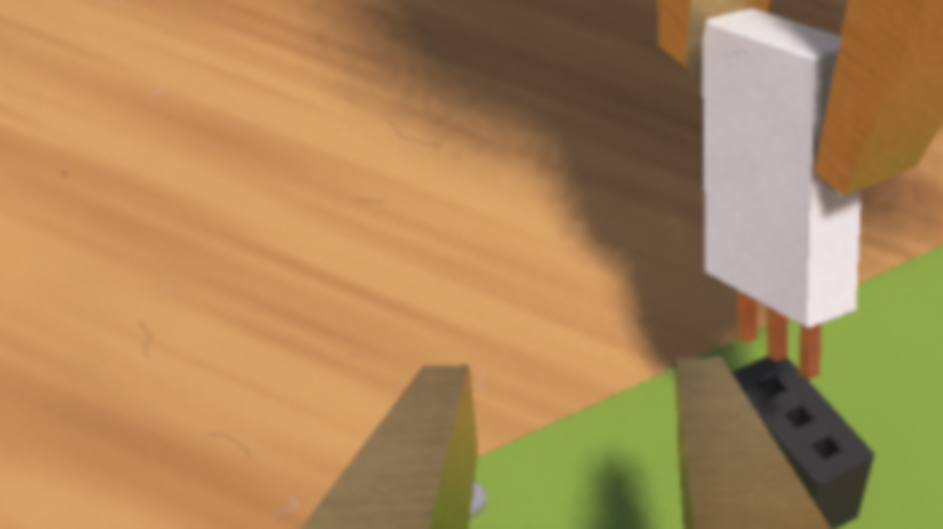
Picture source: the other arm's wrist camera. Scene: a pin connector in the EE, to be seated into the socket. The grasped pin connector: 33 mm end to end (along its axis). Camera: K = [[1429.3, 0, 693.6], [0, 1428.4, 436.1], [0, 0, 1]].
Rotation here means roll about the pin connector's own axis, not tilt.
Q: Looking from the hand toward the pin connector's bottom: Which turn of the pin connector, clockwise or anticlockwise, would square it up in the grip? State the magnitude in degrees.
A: 5° anticlockwise
